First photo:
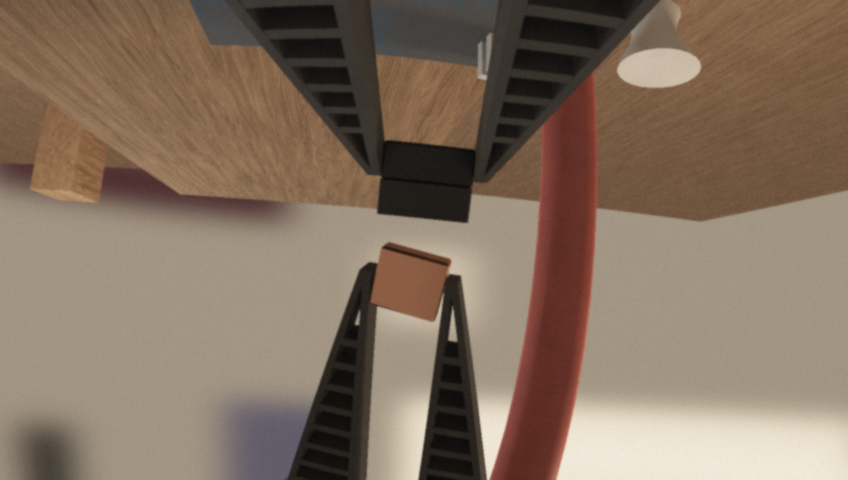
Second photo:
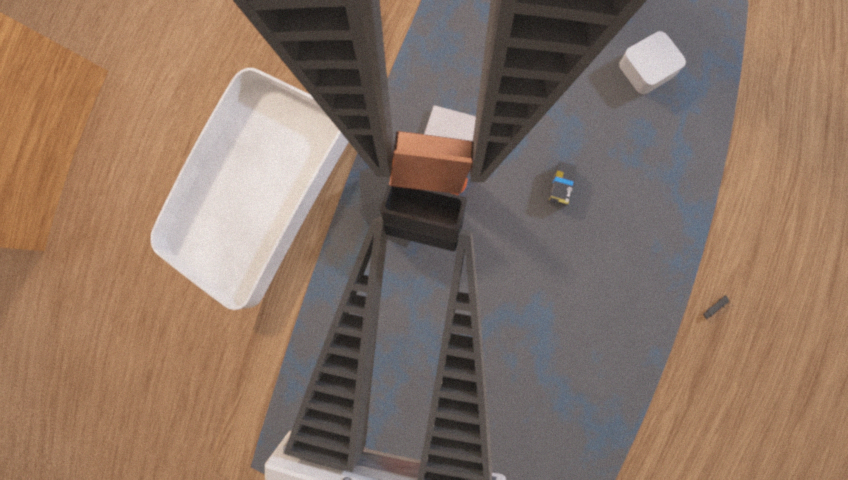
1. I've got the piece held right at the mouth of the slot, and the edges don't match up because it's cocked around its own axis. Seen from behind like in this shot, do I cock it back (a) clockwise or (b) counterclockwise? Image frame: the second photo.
a
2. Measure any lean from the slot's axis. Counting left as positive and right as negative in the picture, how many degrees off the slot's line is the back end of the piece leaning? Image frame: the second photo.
-8°
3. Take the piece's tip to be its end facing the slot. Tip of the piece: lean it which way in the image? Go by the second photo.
Right
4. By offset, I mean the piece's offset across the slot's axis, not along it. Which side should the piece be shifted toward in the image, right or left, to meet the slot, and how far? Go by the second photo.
Left, 0.9 mm
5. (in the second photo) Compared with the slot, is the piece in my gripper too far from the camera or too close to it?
It's too far from the camera.
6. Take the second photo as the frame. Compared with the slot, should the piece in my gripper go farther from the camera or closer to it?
It should go closer to the camera.
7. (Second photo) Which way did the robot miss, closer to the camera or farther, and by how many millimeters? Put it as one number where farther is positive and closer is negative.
+2.6 mm
